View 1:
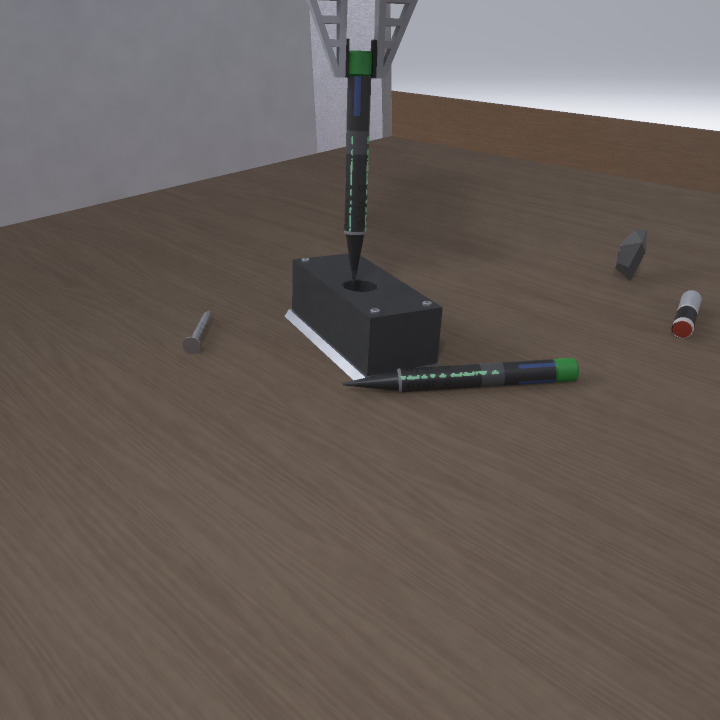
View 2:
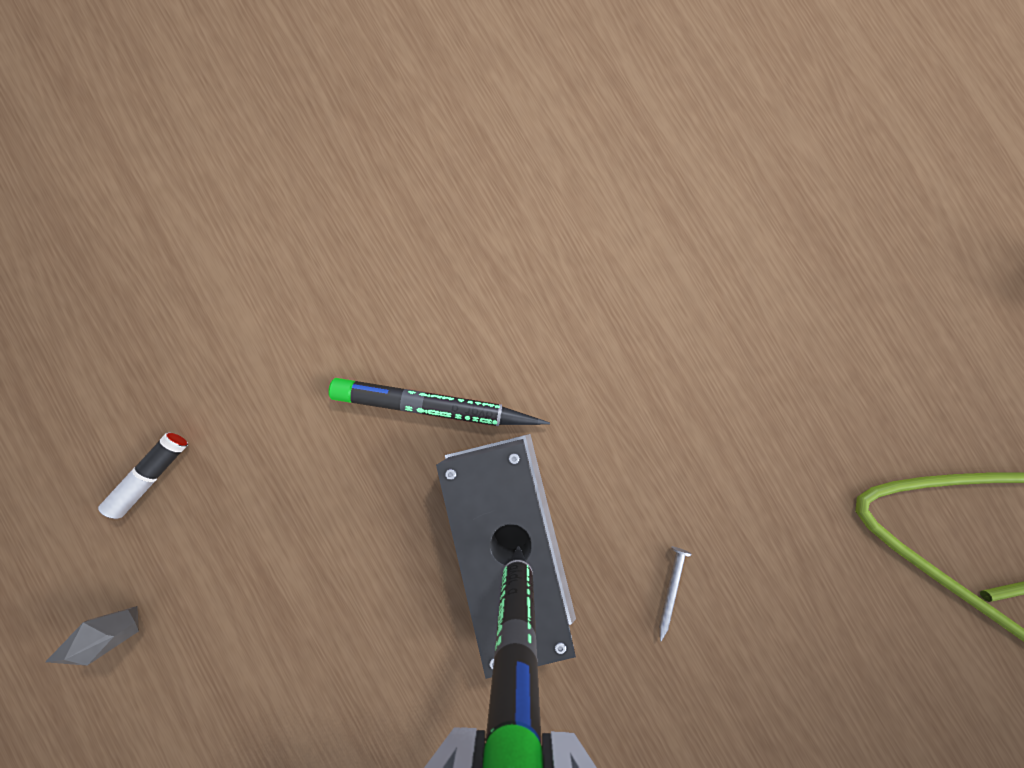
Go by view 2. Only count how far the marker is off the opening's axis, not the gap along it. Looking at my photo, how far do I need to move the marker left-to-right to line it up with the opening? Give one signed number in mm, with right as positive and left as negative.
-3.4 mm

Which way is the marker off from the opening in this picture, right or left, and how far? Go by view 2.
Right, 3.4 mm

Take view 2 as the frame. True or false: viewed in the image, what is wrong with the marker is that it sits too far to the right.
True

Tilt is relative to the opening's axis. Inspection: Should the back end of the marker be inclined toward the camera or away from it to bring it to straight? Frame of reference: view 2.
The back end should be inclined 4° toward the camera.

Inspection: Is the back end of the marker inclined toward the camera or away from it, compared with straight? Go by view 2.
The back end is inclined 4° away from the camera.

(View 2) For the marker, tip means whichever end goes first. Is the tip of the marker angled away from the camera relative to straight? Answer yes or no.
no
